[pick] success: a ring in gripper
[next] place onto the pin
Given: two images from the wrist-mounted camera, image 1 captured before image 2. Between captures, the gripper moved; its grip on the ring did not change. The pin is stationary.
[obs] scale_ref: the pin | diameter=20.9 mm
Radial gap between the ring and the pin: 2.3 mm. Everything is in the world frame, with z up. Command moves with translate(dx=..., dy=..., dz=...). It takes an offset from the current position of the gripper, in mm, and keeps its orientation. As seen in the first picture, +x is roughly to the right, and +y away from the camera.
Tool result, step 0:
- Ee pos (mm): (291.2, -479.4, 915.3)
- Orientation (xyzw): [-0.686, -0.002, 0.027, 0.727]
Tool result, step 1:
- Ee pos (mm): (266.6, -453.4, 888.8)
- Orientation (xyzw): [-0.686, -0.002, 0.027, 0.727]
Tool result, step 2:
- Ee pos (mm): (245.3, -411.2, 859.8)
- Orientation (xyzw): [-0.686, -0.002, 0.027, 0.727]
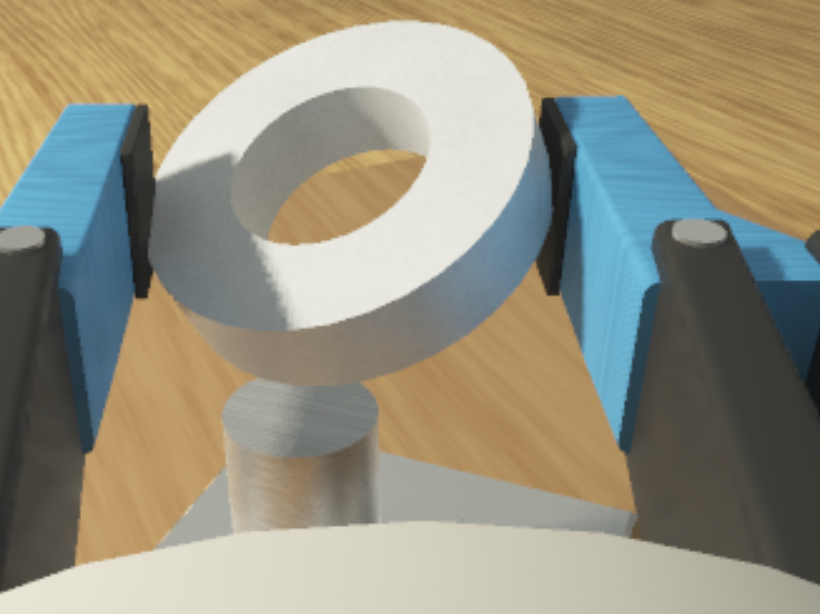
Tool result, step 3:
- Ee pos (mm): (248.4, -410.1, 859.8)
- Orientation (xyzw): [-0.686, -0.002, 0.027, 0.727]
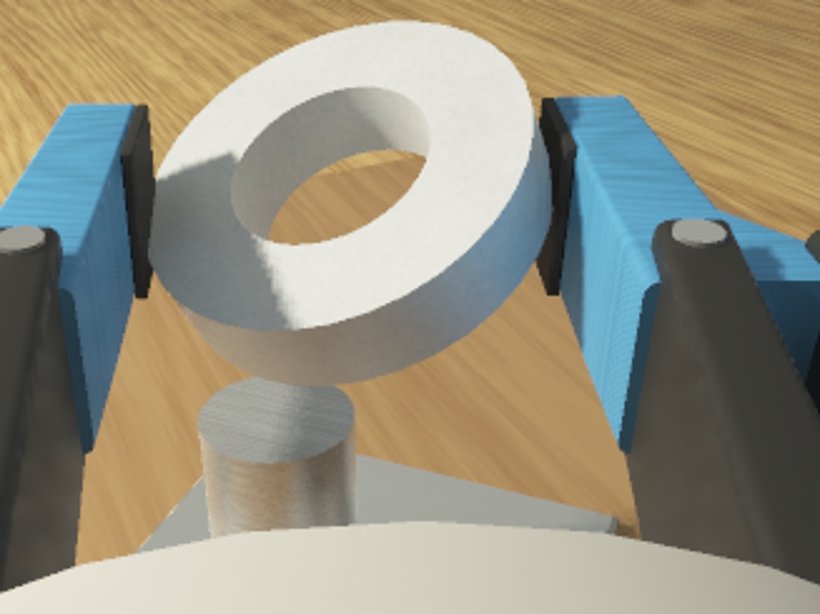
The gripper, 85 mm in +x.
translate(dx=85.0, dy=0.0, dz=0.0)

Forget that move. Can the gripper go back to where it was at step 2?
translate(dx=-3.1, dy=-1.1, dz=0.0)
